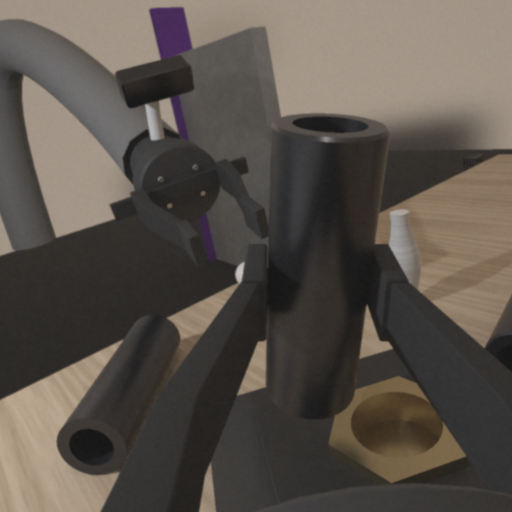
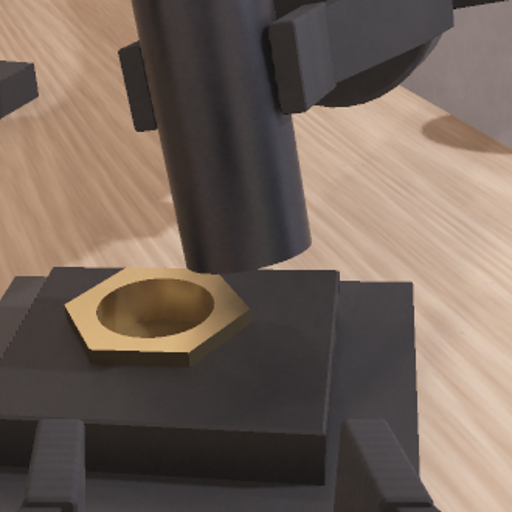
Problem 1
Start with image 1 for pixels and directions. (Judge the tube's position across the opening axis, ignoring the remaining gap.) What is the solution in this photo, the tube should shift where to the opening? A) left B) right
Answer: B
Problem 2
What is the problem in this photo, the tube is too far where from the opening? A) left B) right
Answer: A
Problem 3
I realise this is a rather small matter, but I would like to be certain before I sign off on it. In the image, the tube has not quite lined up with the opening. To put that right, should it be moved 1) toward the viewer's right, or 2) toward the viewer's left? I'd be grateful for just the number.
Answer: 1
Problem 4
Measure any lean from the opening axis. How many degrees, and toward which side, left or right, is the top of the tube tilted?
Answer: 12 degrees, right
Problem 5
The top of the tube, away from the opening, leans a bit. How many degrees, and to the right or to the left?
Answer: 12° to the right
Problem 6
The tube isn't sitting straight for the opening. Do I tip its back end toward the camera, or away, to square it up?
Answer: Away
